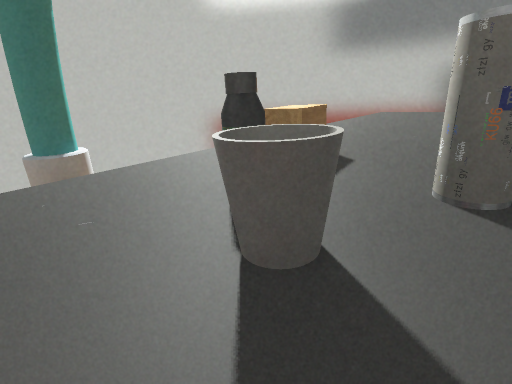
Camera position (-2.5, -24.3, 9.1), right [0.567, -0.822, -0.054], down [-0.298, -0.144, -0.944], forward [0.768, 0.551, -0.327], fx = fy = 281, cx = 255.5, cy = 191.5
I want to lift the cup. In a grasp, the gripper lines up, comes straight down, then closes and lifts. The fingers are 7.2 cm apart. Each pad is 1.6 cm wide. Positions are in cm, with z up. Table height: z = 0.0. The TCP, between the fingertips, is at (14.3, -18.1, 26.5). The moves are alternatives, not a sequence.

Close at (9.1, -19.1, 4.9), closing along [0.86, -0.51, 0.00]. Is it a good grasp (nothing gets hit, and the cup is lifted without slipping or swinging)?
No

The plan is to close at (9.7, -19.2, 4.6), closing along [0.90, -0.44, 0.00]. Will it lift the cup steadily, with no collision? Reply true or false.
false
